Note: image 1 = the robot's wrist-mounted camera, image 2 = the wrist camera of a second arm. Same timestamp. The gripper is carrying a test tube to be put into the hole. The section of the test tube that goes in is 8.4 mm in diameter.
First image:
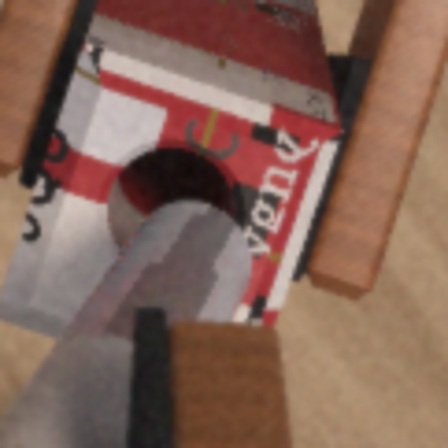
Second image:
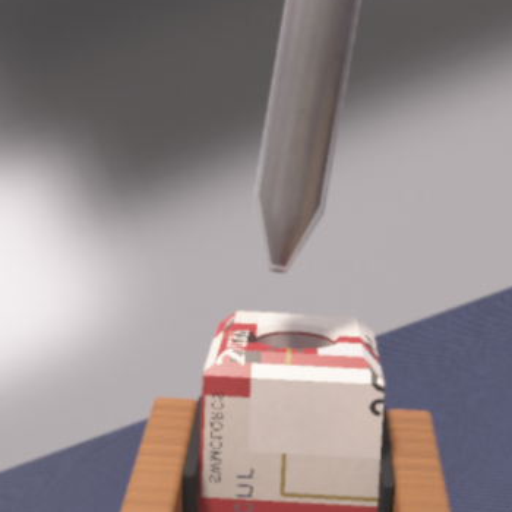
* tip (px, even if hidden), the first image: (206, 236)
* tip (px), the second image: (277, 270)
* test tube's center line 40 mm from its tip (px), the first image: (106, 402)
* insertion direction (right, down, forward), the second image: [-0.04, 0.99, 0.13]
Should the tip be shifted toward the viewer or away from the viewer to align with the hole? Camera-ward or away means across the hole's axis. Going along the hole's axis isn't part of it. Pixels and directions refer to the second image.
away
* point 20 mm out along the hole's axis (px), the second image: (303, 168)
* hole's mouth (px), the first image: (171, 213)
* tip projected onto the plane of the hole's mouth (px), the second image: (274, 337)
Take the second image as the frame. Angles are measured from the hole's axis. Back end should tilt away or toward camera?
toward
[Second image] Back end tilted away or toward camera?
away
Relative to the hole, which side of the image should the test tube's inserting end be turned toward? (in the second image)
Right
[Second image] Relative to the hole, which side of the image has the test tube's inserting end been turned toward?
Left
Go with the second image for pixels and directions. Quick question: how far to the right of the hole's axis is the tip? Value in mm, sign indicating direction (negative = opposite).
-2.5
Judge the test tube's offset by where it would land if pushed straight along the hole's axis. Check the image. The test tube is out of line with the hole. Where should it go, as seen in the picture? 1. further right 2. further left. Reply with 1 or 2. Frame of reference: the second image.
1
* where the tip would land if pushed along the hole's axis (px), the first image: (207, 210)
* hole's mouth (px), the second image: (295, 335)
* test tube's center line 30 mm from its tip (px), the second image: (320, 14)
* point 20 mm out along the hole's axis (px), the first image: (163, 281)
